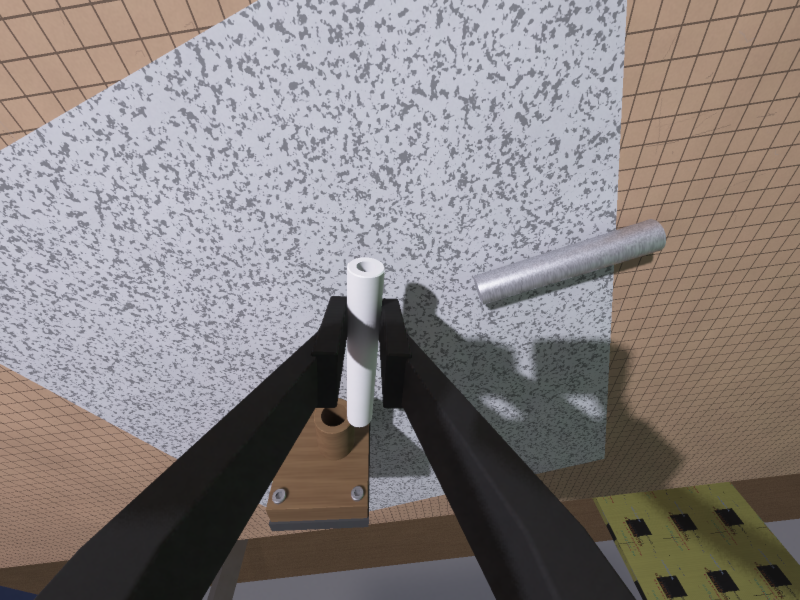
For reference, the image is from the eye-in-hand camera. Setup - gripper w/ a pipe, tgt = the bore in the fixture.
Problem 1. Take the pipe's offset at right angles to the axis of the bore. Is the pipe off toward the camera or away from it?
toward

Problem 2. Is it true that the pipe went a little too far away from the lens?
No

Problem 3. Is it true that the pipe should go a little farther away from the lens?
Yes

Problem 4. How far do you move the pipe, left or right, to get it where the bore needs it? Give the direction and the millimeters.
13 mm left

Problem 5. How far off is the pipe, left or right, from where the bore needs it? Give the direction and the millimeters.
13 mm right
